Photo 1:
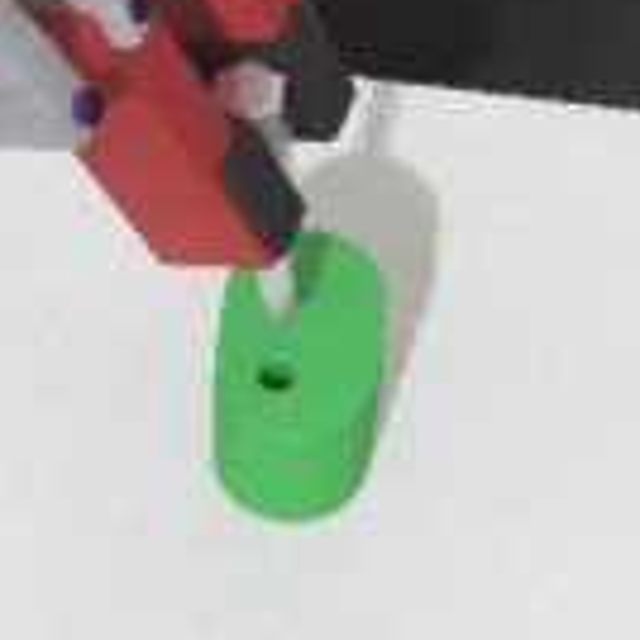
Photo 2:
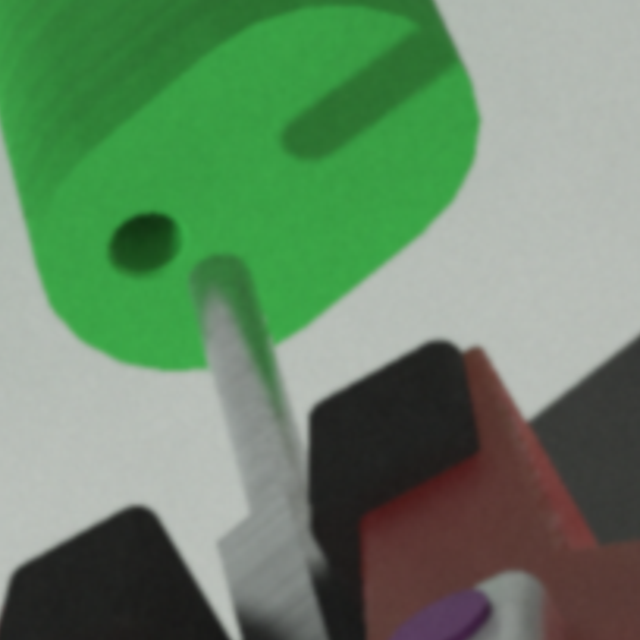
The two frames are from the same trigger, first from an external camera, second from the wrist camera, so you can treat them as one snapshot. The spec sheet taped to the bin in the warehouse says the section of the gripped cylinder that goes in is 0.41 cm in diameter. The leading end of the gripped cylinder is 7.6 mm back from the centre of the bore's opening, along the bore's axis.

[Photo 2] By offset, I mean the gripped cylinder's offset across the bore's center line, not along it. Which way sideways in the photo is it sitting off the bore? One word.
right
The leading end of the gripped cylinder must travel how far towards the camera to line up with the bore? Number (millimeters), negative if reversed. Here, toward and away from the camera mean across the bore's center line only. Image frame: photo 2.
-2
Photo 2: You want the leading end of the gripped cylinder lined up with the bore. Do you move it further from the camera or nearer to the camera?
Further
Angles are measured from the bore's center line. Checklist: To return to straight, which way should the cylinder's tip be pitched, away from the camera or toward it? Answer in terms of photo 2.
The tip should be pitched 7° toward the camera.
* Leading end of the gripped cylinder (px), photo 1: [281, 318]
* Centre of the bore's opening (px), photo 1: [275, 374]
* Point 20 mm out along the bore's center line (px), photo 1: [280, 296]
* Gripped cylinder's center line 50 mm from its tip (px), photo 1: [246, 90]
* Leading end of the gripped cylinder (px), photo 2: [219, 281]
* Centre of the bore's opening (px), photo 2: [148, 245]
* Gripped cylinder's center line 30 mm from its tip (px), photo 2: [305, 578]
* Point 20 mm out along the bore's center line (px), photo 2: [211, 452]
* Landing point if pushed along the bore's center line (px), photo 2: [195, 207]
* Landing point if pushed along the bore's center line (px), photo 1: [280, 347]
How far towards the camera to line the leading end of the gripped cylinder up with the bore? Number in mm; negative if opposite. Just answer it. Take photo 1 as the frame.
4
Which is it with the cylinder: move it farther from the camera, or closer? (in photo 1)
Move it closer to the camera, 4 mm.
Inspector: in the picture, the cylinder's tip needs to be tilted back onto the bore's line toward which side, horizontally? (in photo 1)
Left
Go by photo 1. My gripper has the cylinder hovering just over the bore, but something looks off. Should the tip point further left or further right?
Further left.
